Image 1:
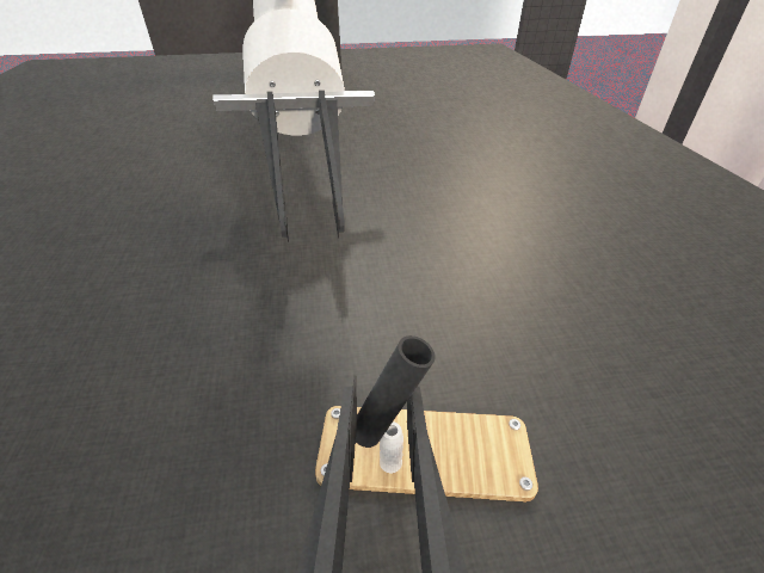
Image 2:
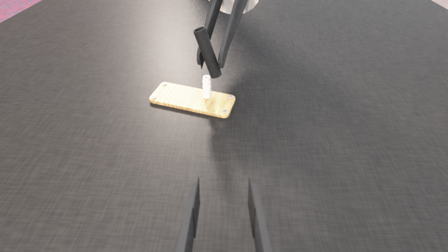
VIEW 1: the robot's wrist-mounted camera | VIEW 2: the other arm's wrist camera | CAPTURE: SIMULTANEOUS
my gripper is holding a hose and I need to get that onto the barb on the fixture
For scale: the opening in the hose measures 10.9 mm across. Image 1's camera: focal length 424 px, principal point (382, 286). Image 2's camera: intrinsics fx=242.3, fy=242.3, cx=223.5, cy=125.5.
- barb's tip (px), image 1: (391, 430)
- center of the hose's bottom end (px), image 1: (365, 432)
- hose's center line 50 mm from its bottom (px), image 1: (412, 358)
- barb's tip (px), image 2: (206, 77)
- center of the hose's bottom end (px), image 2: (216, 75)
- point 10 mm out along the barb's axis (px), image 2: (206, 69)
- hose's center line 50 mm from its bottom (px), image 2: (200, 32)
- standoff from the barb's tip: 2.3 mm
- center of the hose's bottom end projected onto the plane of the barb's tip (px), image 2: (216, 77)
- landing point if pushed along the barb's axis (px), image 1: (365, 435)
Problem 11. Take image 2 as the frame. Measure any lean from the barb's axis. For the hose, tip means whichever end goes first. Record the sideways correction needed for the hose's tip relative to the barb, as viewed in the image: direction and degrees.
Left, 19°
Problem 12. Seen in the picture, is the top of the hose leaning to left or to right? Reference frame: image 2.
left
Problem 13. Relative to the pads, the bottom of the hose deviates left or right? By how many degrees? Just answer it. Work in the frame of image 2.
right, 20°
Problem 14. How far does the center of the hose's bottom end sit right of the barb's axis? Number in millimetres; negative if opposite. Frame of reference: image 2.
11.0
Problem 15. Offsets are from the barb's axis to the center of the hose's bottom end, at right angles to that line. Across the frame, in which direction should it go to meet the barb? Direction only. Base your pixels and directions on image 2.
left
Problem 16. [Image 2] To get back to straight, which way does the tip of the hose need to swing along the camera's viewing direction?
Away from the camera
